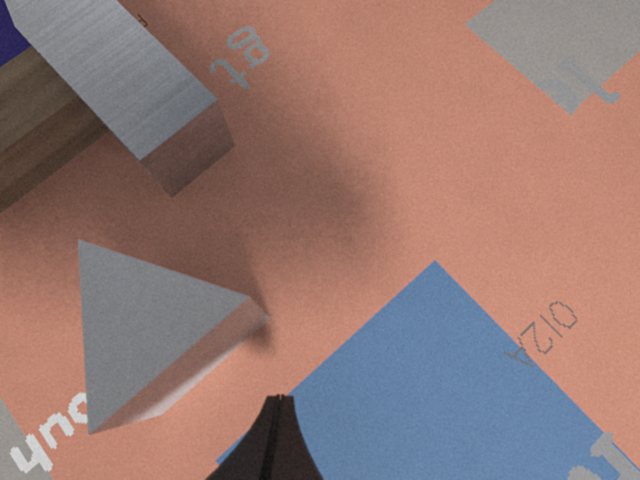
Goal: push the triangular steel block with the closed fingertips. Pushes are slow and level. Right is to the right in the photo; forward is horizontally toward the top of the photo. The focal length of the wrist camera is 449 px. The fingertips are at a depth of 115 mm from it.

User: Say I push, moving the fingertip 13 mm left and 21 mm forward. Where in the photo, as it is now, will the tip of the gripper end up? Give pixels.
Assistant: [233, 319]

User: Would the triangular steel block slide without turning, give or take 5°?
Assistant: No.
